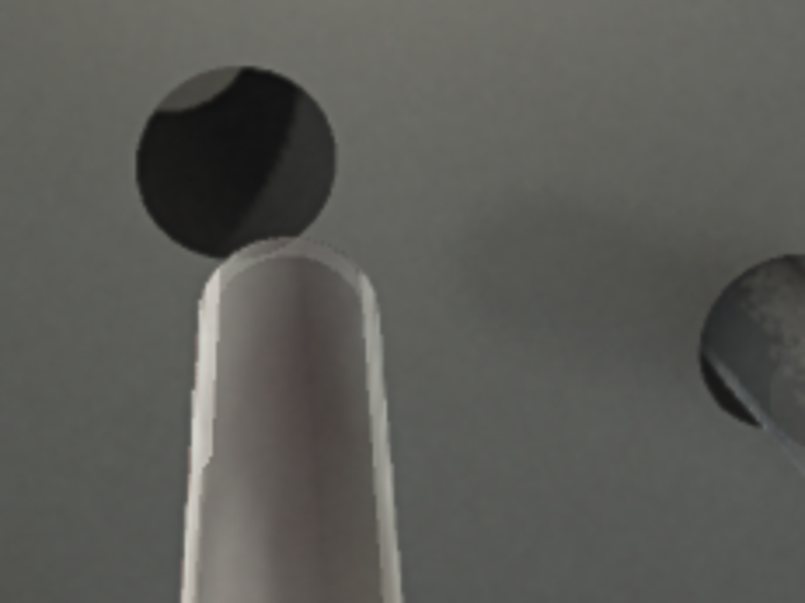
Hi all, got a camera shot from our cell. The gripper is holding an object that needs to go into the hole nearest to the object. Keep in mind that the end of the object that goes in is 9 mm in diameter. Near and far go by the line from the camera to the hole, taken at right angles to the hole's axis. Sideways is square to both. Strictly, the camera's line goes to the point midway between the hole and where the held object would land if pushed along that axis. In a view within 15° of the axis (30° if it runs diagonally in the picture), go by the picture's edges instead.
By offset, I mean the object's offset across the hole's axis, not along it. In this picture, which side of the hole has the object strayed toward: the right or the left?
It has strayed toward the left.
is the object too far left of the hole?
yes
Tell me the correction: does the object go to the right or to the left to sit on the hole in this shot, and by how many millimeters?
To the right, 1.0 millimeters
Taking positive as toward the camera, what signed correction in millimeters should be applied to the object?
+1.2 mm
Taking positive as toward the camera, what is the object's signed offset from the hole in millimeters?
-1.2 mm
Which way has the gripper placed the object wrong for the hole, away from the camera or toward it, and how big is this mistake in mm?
Away from the camera, 1.2 mm.
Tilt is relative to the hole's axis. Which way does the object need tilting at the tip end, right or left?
Left
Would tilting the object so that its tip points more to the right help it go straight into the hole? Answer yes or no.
no
